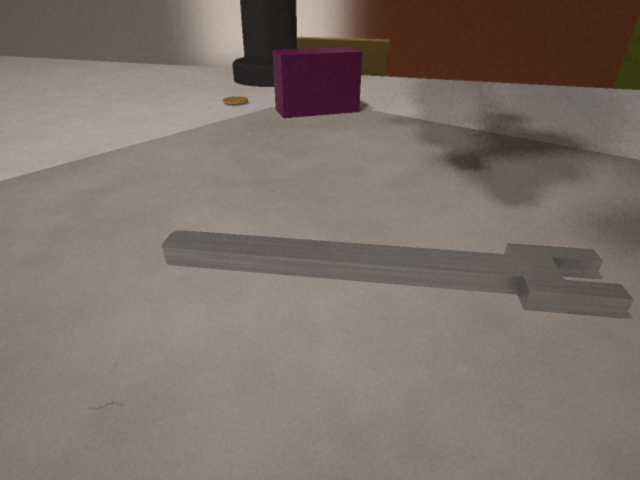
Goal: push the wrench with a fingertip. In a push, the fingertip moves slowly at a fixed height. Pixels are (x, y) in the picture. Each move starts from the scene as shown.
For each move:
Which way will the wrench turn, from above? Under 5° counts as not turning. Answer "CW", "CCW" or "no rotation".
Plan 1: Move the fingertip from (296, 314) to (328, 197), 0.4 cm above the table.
CW
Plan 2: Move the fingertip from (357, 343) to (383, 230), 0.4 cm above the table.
CW
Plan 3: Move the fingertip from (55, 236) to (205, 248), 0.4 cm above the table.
no rotation
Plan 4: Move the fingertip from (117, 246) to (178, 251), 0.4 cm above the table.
no rotation
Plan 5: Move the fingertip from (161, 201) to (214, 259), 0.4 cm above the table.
CCW
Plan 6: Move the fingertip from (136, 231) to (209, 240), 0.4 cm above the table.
no rotation
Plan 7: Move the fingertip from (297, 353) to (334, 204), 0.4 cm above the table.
CW
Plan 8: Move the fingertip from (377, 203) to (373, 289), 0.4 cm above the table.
CCW
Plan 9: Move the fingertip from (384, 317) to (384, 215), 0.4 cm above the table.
CW
